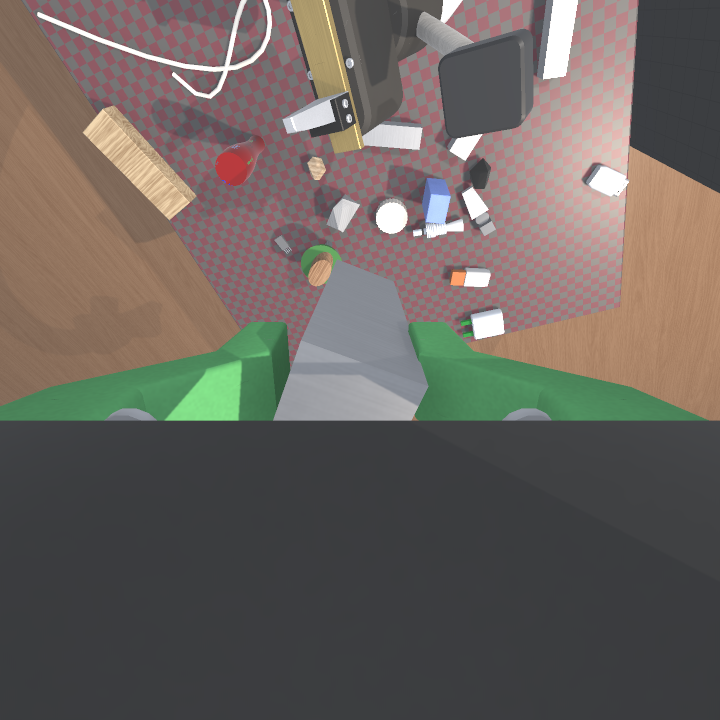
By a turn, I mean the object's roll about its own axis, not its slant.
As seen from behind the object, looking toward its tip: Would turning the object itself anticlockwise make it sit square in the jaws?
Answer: yes
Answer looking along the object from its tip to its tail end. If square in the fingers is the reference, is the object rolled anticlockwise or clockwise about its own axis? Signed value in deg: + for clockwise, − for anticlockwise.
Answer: -21.1
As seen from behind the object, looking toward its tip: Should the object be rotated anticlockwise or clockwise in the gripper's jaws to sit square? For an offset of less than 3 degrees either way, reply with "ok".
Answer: anticlockwise
